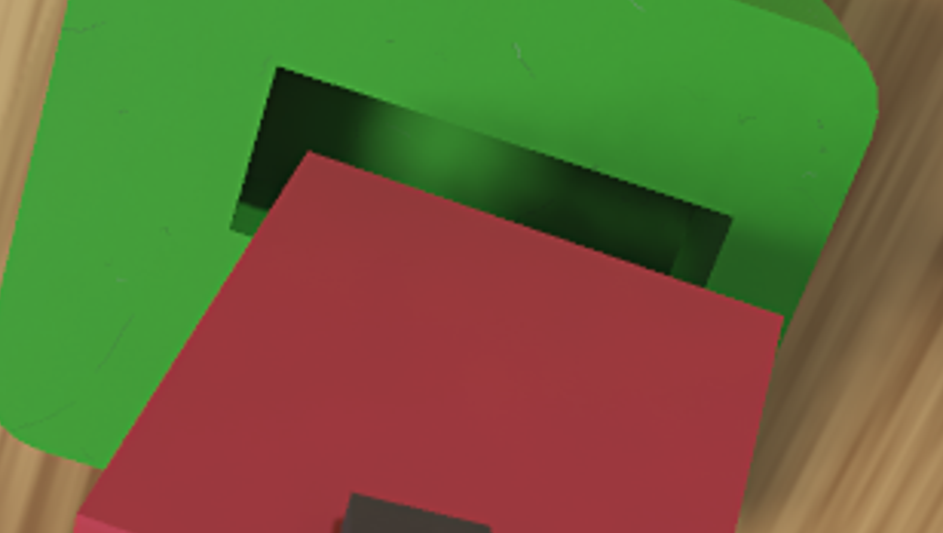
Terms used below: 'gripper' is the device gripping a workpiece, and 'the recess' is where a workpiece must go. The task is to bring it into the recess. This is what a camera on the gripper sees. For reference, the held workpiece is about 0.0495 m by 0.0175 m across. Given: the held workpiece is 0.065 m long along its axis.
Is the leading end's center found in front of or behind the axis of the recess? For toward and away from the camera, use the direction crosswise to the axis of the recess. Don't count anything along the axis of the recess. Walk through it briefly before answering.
Leading end at [521, 305], recess at [480, 223]
Gap along the axis ≈ 13.1 mm
Pushed straight in, it lands at [519, 263]
Its miss has a component of 41.7 px away from the viewer
Scale that way ≈ 9.17 px/mm
Offset = 41.7 / 9.17 = 4.5 mm
Answer: Behind

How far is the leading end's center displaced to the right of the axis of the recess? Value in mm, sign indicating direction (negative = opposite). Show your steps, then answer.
Leading end at [521, 305], recess at [480, 223]
Gap along the axis ≈ 13.1 mm
Pushed straight in, it lands at [519, 263]
Its miss has a component of 37.4 px to the right
Scale that way ≈ 9.45 px/mm
Offset = 37.4 / 9.45 = 4.0 mm
Answer: +4.0

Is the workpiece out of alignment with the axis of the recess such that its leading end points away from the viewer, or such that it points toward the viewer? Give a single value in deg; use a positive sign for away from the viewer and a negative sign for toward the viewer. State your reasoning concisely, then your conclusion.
Leading end at [521, 305]
30 mm back along its center line: [454, 466]
If it were straight, that would be at [528, 420]
The difference has a component of 47.1 px away from the viewer
At about 10.3 px/mm, that's 47.1 / 10.3 = 4.6 mm
Its rear end leans asin(4.6 / 30) = 9° that way, so its leading end points toward the viewer
Answer: -9

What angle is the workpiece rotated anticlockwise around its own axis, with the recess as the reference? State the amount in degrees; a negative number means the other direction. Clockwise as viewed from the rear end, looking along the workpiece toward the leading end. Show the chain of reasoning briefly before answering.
Across its leading end, its midline runs from [295, 226] to [749, 384]
Matched to the recess, that would run from [298, 216] to [745, 393]
So it's rolled about 3° anticlockwise
Answer: +3

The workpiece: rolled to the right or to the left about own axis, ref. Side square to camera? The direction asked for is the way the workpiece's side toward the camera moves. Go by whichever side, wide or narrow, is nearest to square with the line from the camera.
Left
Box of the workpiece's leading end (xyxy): [280, 154, 778, 449]
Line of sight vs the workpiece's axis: 31°
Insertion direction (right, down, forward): [0.03, -0.50, 0.86]
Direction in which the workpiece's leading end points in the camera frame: [0.25, -0.62, 0.74]
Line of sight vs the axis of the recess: 18°
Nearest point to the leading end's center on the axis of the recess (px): [480, 263]
